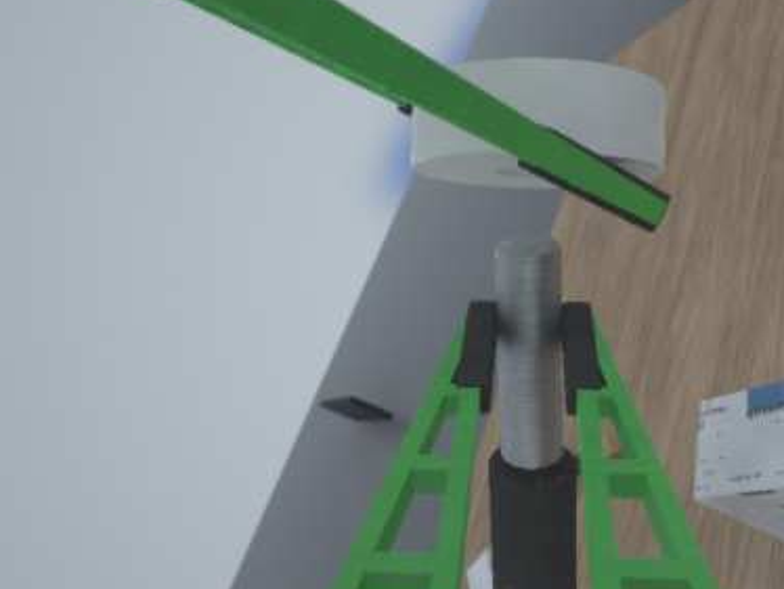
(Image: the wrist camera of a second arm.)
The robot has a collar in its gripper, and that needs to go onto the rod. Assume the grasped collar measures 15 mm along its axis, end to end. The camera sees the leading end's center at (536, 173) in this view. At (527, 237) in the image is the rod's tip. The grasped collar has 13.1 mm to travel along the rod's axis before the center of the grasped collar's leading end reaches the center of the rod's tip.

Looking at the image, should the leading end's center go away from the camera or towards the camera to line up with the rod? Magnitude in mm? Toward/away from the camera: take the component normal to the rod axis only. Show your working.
Leading end at (536, 173), rod at (527, 237)
Gap along the axis ≈ 13.1 mm
Pushed straight on, it lands at (537, 239)
Its miss has a component of 2.0 px towards the camera
Scale that way ≈ 1.15 px/mm
Offset = 2.0 / 1.15 = 1.7 mm
So: Away, 1.7 mm

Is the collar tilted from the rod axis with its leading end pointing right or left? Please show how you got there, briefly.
Leading end at (536, 173)
10 mm back along its center line: (537, 122)
If it were straight, that would be at (535, 120)
The difference has a component of 2.1 px right
At about 5.22 px/mm, that's 2.1 / 5.22 = 0.4 mm
Its tail end leans asin(0.4 / 10) = 2° that way, so its leading end points left
So: Left

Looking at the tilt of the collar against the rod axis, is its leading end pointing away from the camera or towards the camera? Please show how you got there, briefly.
If it were straight, the collar would be seen about 82° from end-on
It's seen about 98° from end-on
Its tail end leans 98 - 82 = 16° away from the camera, so its leading end points towards the camera
So: Towards

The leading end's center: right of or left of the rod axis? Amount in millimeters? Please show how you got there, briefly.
Leading end at (536, 173), rod at (527, 237)
Gap along the axis ≈ 13.1 mm
Pushed straight on, it lands at (537, 239)
Its miss has a component of 9.7 px right
Scale that way ≈ 5.01 px/mm
Offset = 9.7 / 5.01 = 1.9 mm
So: Right, 1.9 mm

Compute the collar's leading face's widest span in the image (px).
251 px

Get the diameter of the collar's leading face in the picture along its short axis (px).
36 px

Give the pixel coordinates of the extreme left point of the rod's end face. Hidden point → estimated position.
(504, 238)

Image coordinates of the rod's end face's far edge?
(528, 232)

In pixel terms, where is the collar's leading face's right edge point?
(661, 176)

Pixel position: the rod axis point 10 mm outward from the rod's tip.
(527, 188)

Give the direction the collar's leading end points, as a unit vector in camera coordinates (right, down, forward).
[-0.02, 1.00, -0.01]

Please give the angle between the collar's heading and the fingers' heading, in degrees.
74°
